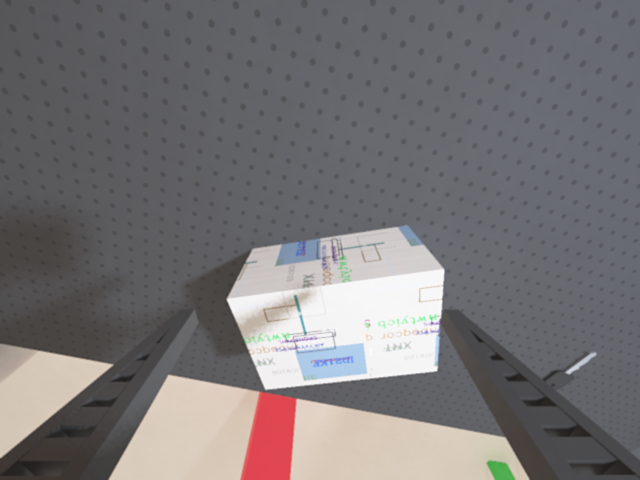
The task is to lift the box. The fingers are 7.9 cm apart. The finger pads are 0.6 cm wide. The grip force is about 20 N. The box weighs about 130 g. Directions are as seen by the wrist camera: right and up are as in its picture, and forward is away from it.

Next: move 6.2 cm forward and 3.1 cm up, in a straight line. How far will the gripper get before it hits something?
All the way

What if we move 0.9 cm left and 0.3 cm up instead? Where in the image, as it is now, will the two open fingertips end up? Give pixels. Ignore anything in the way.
(169, 306) and (414, 306)

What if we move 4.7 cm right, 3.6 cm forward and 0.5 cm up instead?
(334, 282) and (502, 282)

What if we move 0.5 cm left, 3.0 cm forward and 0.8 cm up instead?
(219, 277) and (397, 277)

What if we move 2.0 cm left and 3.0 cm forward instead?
(186, 294) and (363, 295)

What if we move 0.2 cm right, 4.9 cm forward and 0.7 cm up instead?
(247, 273) and (398, 273)

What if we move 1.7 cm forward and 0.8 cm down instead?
(218, 322) and (419, 322)

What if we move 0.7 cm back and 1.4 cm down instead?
(185, 370) and (452, 370)
